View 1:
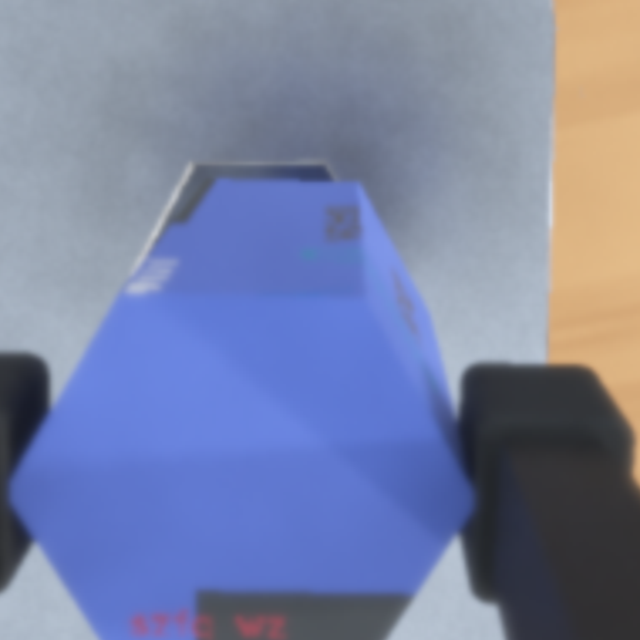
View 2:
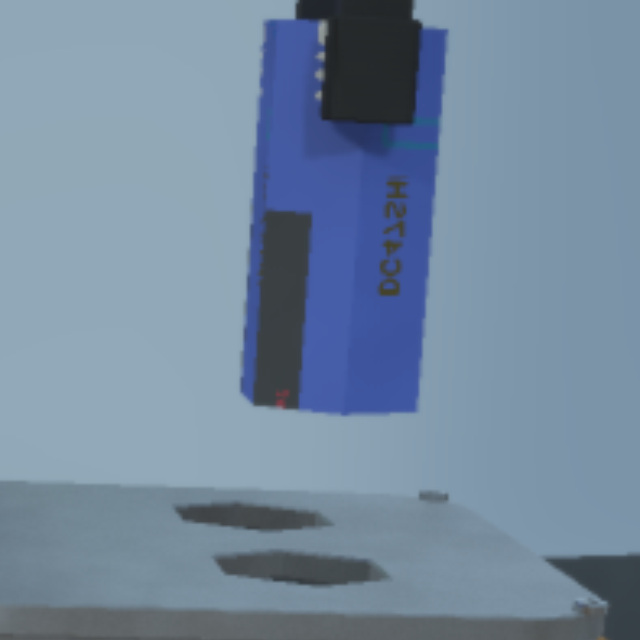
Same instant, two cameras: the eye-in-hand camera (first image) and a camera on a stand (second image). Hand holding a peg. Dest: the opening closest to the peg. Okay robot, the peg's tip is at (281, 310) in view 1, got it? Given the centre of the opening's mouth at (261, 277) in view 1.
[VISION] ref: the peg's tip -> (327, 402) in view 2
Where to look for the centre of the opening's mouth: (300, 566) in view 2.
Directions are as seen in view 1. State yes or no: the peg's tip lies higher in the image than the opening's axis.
yes
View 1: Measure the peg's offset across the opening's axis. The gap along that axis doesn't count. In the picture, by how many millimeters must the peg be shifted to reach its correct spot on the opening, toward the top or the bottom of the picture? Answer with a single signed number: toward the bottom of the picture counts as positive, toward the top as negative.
+2 mm
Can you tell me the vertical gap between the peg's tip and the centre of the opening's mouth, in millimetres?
29 mm
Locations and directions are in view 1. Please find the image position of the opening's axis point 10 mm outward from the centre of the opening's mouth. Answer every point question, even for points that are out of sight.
(257, 293)
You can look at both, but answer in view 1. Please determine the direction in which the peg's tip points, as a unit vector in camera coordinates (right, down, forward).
[-0.01, -0.26, 0.96]
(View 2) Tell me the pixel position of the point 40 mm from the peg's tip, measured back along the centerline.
(344, 156)
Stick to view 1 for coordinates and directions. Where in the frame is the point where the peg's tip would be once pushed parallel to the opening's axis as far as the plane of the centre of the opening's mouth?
(291, 262)
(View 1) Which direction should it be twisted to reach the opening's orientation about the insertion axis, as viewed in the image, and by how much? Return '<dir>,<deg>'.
counterclockwise,2
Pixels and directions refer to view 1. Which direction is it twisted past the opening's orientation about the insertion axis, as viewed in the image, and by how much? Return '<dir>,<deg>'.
clockwise,2
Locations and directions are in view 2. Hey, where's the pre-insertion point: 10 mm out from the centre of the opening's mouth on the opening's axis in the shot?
(304, 508)
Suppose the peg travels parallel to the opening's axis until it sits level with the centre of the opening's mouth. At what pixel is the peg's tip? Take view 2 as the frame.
(315, 571)
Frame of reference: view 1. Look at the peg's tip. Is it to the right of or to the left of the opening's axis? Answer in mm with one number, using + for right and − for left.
4
